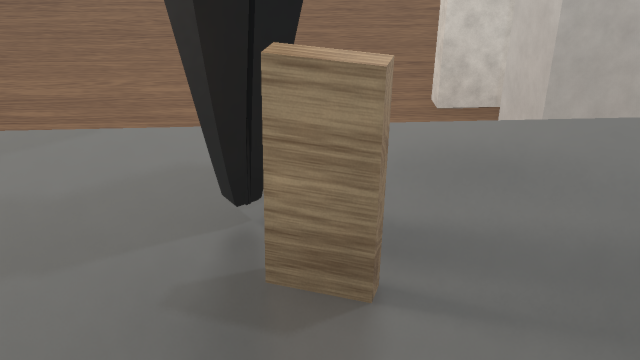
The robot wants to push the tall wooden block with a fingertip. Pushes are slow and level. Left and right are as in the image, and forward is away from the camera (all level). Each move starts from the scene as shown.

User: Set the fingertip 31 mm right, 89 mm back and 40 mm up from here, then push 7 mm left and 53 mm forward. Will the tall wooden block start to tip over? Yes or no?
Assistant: Yes

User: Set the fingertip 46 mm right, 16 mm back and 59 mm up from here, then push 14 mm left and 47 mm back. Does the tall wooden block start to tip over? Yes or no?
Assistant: Yes

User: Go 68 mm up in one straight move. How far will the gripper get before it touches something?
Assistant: All the way

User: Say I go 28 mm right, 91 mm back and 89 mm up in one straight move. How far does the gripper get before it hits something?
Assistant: About 46 mm
